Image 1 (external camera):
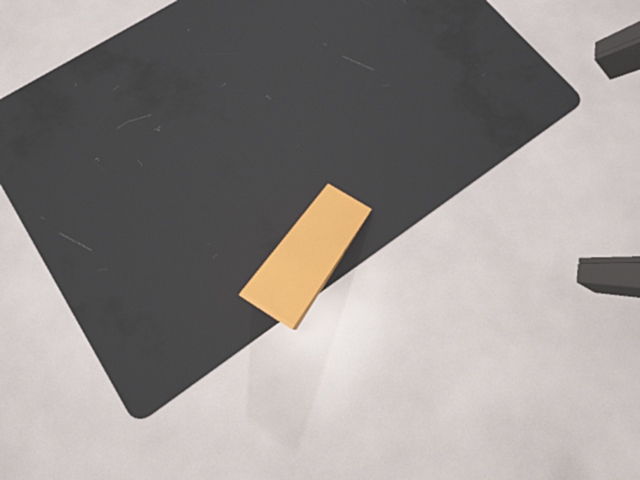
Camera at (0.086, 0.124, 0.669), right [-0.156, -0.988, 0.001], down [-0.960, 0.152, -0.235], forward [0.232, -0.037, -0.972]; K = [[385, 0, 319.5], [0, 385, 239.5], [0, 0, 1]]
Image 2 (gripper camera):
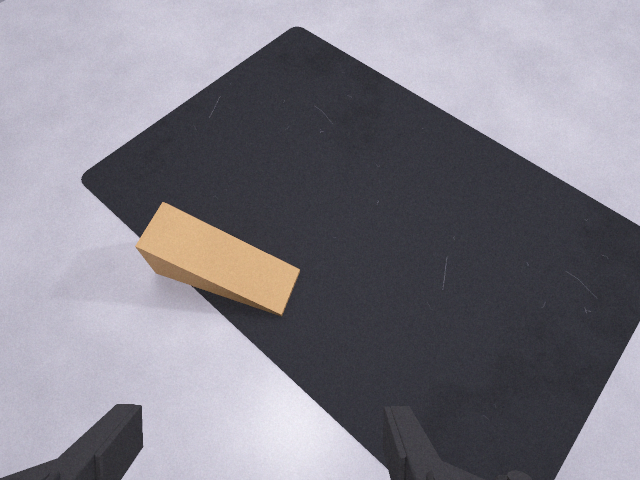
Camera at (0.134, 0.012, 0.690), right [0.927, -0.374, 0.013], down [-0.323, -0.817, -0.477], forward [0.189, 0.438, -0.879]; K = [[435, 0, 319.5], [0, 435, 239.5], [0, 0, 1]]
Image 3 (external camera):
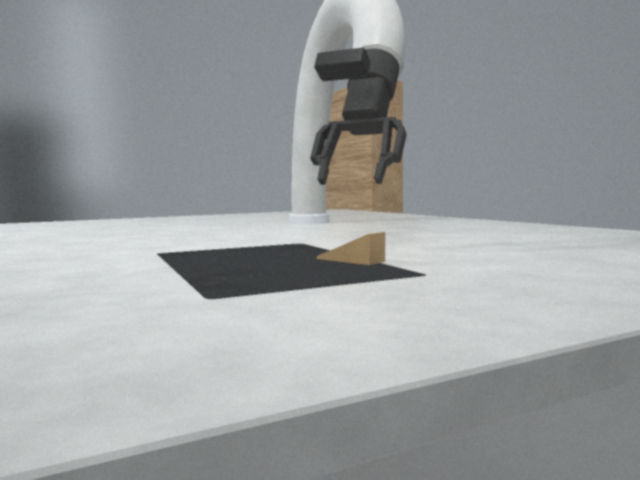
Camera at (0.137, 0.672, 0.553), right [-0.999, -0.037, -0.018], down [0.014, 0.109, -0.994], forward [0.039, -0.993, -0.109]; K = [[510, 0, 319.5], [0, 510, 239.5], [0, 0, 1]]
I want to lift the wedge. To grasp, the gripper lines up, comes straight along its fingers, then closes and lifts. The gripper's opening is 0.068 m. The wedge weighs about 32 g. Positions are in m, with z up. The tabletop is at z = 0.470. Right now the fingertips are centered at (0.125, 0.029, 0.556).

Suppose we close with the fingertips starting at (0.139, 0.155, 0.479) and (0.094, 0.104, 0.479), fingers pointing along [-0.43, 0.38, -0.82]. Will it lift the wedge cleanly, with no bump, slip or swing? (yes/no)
yes
